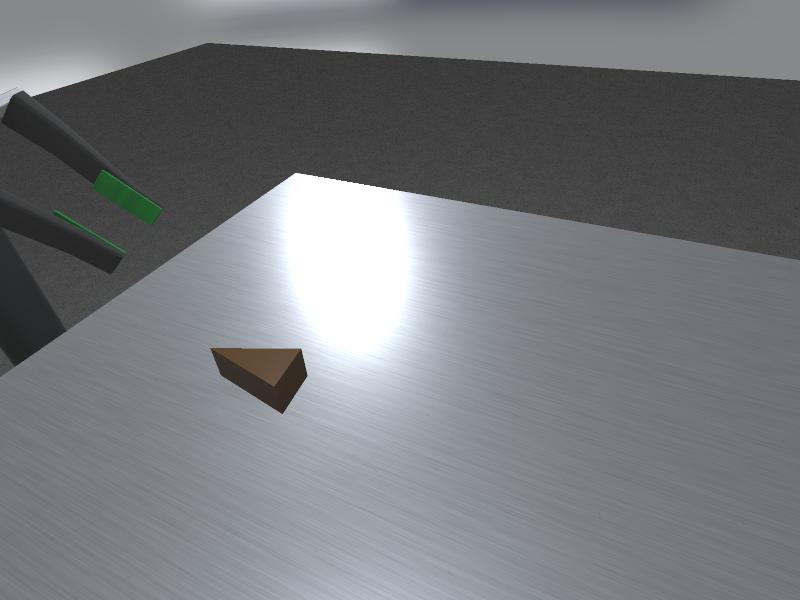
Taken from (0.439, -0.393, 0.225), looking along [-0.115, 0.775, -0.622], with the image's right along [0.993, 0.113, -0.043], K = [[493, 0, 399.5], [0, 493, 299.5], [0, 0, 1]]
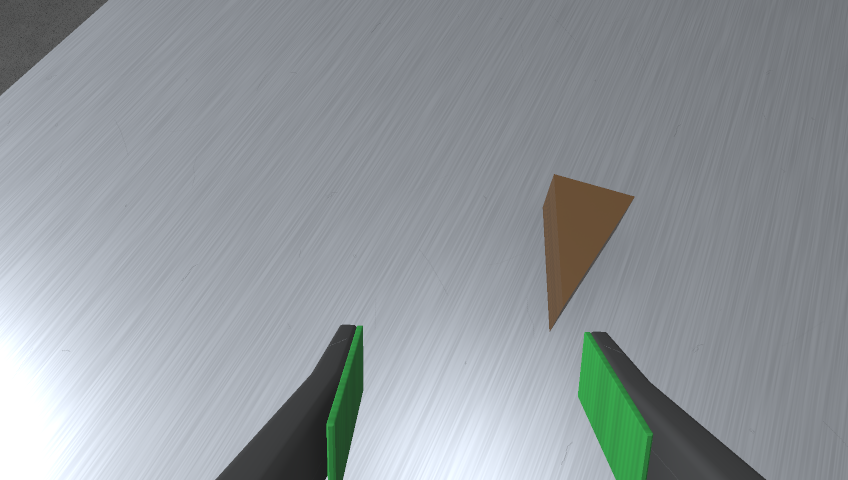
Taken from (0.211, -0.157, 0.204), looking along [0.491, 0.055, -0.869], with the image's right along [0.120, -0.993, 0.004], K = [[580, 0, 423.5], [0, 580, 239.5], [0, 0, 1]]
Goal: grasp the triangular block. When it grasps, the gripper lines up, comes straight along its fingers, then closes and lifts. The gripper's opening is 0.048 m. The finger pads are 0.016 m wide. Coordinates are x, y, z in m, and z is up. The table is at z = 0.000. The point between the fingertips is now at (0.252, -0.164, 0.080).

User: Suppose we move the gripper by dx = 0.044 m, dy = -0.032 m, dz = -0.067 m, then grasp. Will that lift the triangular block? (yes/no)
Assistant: yes

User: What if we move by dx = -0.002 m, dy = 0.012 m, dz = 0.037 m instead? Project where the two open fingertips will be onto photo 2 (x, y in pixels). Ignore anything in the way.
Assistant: (272, 292) and (562, 300)

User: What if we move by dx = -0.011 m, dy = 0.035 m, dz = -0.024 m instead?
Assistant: (226, 412) and (416, 418)
